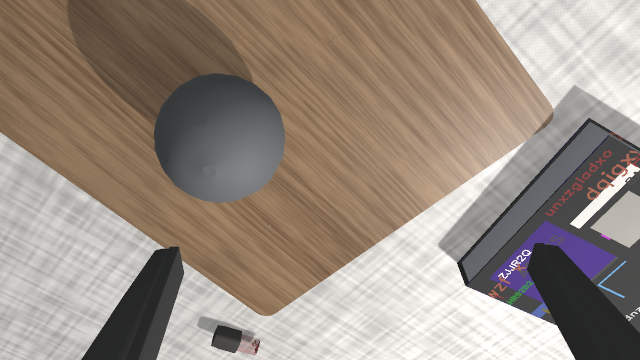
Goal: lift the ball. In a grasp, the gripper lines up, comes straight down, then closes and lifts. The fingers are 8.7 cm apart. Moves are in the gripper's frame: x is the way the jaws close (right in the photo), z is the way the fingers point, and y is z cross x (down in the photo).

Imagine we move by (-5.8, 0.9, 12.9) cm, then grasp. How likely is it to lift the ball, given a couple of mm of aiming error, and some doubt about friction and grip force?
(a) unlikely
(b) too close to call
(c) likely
a

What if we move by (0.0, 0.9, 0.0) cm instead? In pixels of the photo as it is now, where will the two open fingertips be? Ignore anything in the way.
(187, 286) and (521, 283)

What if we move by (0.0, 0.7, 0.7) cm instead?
(192, 260) and (514, 257)
